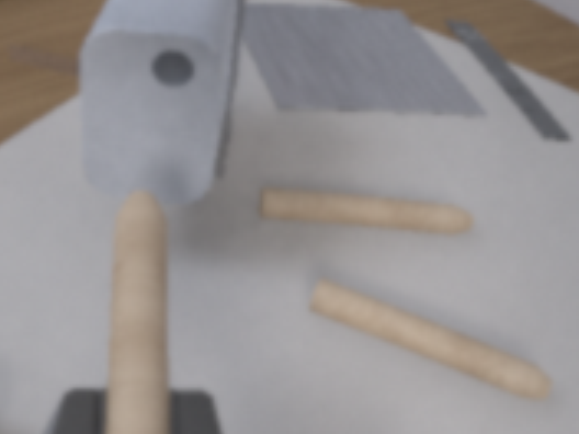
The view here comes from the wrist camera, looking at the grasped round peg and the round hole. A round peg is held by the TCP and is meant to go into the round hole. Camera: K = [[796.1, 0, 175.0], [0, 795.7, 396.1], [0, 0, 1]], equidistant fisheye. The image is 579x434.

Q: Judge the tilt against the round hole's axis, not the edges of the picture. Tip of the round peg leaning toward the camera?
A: Yes

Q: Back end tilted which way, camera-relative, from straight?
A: Away from the camera.

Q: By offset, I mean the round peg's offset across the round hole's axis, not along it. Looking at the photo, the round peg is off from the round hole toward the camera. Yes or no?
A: No

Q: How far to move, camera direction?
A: 5.1 mm toward the camera.

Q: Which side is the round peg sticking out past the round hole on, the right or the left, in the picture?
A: right

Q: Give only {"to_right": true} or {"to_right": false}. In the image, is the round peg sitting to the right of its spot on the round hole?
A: {"to_right": true}

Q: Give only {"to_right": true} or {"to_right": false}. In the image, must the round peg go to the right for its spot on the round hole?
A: {"to_right": false}

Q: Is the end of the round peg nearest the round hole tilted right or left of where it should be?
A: left

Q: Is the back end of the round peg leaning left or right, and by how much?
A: Right, 10°

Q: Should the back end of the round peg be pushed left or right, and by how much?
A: Left, 10°
